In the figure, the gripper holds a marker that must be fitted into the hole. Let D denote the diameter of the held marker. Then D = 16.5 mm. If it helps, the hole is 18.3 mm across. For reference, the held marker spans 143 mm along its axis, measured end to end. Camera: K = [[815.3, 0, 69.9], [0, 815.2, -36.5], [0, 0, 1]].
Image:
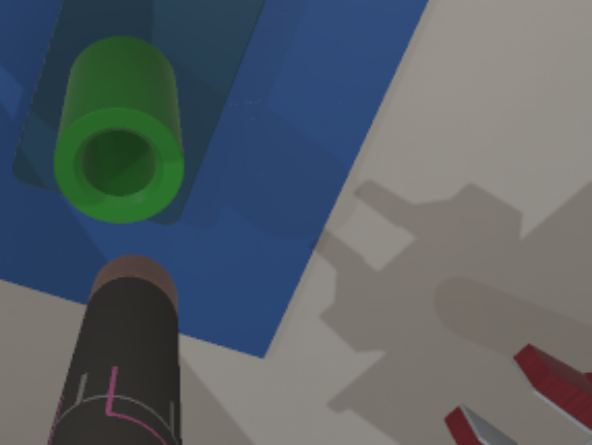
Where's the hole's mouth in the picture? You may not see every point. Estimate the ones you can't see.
[118, 167]
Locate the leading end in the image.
[134, 296]
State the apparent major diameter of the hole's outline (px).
75 px
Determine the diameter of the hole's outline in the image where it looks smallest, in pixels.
66 px
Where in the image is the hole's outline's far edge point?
[117, 200]
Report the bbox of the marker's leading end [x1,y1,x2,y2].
[97, 258, 172, 335]
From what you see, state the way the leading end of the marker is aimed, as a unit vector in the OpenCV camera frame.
[0.12, 0.07, 0.99]
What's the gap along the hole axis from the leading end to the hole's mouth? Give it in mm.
44 mm
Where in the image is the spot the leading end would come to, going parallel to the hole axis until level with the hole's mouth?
[135, 174]
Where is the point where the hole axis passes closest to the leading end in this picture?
[113, 288]
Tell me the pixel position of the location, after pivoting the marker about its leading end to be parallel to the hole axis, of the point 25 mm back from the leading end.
[133, 401]
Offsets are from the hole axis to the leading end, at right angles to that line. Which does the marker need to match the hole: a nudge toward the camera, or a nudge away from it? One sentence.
It needs a nudge toward the camera.
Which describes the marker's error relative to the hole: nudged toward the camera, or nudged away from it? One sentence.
It's nudged away from the camera.
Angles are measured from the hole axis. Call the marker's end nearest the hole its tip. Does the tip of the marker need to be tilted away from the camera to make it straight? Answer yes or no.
no
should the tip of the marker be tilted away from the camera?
no
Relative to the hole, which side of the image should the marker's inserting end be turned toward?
Left
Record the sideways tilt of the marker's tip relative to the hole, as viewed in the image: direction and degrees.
Right, 2.7°
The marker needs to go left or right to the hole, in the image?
Left
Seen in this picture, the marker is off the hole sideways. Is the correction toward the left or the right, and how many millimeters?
Toward the left, 4 mm
